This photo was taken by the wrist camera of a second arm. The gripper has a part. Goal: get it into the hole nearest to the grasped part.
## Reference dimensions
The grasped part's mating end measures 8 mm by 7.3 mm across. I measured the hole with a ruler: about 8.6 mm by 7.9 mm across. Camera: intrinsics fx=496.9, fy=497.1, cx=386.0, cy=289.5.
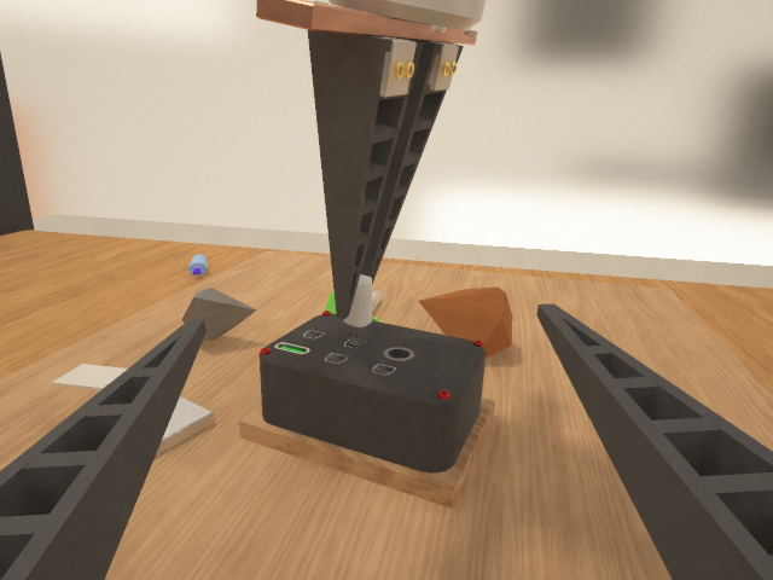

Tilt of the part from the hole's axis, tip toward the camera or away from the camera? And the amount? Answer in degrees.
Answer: away, 8°
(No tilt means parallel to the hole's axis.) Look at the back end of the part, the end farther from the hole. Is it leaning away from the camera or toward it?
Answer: Toward it
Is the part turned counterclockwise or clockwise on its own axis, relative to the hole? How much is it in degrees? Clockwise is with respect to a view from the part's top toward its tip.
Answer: Can't tell exactly from this view: probably between 9° clockwise and 26° counterclockwise. A closer look or another angle would help.
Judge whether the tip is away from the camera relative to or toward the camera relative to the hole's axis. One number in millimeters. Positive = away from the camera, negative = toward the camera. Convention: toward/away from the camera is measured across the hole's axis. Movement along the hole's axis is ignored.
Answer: 0.8
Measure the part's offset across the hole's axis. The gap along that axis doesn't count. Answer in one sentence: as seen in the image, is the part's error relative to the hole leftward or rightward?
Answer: Its error is rightward.
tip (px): (357, 341)
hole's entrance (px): (354, 343)
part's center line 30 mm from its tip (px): (357, 287)
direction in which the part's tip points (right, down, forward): [-0.03, 0.90, 0.44]
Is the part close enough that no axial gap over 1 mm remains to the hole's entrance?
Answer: yes
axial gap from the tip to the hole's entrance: 0.7 mm
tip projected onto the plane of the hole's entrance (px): (357, 343)
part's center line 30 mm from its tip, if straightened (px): (358, 284)
